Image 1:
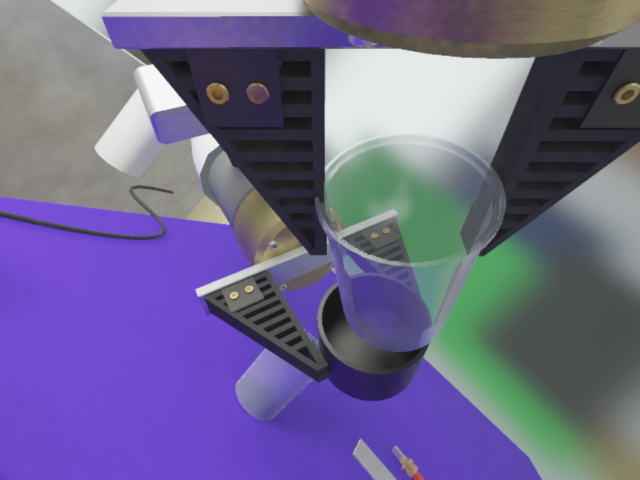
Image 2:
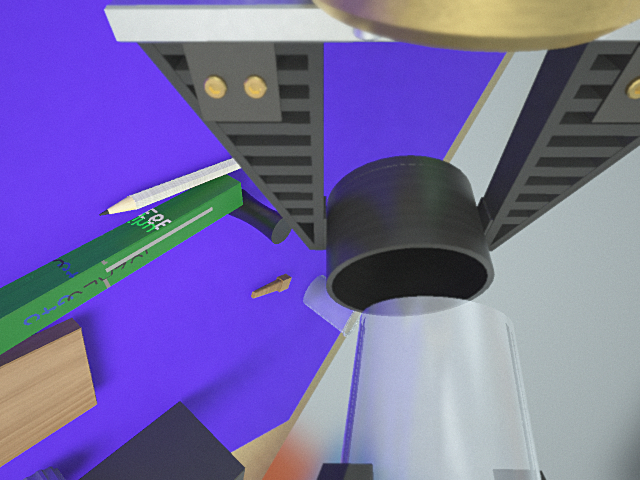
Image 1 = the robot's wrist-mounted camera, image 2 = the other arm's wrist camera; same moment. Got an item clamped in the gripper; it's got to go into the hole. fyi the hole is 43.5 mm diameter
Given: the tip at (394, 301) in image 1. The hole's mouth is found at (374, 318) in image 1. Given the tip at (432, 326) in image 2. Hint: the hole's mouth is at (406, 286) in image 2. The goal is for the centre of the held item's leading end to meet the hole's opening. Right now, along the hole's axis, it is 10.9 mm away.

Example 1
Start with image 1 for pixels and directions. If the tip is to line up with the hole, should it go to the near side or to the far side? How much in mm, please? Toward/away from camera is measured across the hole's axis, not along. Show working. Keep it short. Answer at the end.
Image 1: tip at (394, 301), hole at (374, 318)
Image 2: tip at (432, 326), hole at (406, 286)
Let g be the gap along the axis, d the offset away from image 1's camera, and s the offset to the right in image 1
s ≈ 6.1 mm
In image 1 it looks 7.9 mm out along the axis: 0.52 g + 0.86 d - 0.03 s = 7.9
In image 2 it looks 11.5 mm out along the axis: 0.91 g - 0.21 d + 0.37 s = 11.5
Solving: g = 10.8 mm, d = 2.9 mm
Answer: near side, 2.9 mm

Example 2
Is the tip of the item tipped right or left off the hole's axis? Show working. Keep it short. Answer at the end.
Tip at (394, 301)
50 mm back along its center line: (403, 218)
If it were straight, that would be at (419, 207)
The difference has a component of 13.6 px left
At about 3.57 px/mm, that's 13.6 / 3.57 = 3.8 mm
Its tail end leans asin(3.8 / 50) = 4° that way, so its tip points right
Answer: right

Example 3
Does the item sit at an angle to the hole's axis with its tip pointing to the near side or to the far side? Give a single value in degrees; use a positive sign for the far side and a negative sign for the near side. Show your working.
Tip at (394, 301)
50 mm back along its center line: (403, 218)
If it were straight, that would be at (419, 207)
The difference has a component of 12.4 px to the near side
At about 2.35 px/mm, that's 12.4 / 2.35 = 5.3 mm
Its tail end leans asin(5.3 / 50) = 6° that way, so its tip points to the far side
Answer: 6
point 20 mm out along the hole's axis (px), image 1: (380, 290)
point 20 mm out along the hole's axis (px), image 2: (415, 357)
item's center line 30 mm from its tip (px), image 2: (434, 449)
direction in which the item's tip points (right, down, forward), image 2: [0.15, -0.84, 0.52]
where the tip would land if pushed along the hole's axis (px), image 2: (426, 290)
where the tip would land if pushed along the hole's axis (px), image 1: (390, 316)
